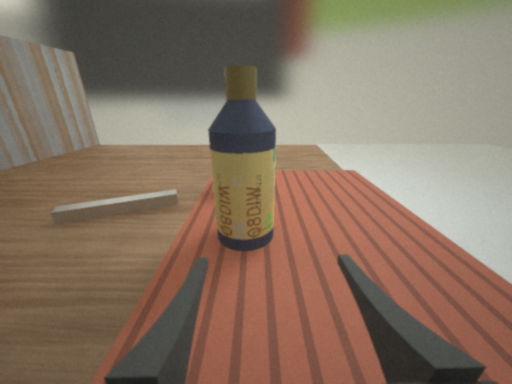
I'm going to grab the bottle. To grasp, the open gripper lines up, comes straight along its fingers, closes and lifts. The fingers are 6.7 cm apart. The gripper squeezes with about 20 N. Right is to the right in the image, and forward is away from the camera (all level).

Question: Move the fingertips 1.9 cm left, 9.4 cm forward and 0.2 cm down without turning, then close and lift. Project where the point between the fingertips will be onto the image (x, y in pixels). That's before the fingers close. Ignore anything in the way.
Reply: [245, 192]

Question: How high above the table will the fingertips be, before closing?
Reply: 6.9 cm

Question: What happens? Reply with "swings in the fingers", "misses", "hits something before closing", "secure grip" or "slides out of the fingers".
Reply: misses

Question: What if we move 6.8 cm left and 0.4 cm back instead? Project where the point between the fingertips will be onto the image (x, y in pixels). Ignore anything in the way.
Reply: [138, 265]

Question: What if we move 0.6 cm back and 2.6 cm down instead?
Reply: [273, 304]
